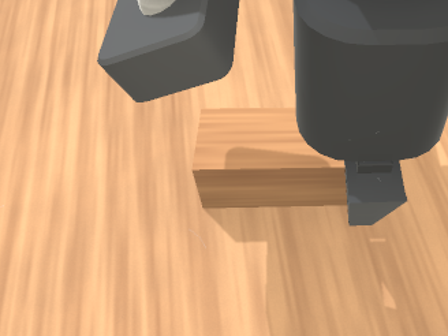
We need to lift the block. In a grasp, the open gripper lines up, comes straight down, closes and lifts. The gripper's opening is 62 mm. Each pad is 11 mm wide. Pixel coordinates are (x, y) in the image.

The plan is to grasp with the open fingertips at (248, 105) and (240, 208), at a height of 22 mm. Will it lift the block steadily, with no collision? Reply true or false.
true
